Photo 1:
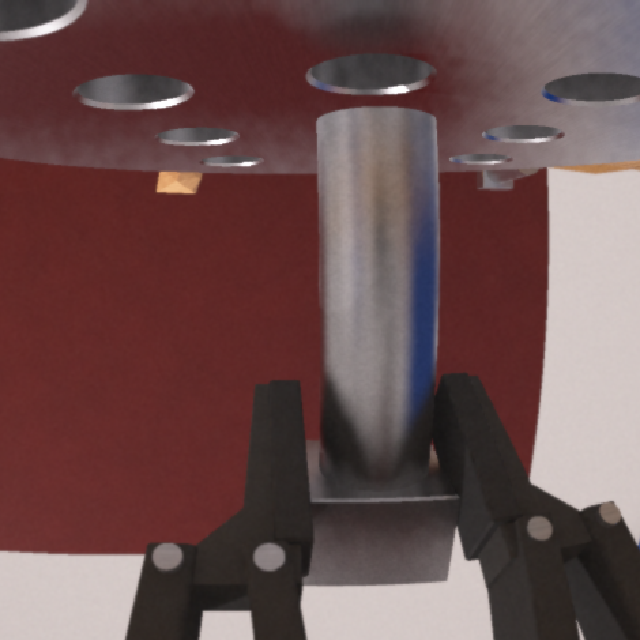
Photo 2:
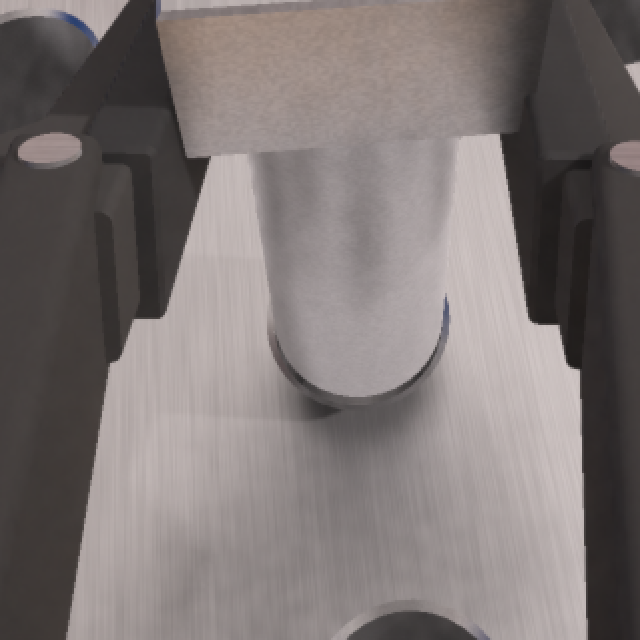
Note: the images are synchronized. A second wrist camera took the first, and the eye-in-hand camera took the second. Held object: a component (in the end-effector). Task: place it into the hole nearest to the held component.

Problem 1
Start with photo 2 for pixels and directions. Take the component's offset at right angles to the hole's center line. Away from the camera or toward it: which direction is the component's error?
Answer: Toward the camera.

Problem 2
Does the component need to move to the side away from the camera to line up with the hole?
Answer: Yes

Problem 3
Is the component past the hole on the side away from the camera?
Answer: No
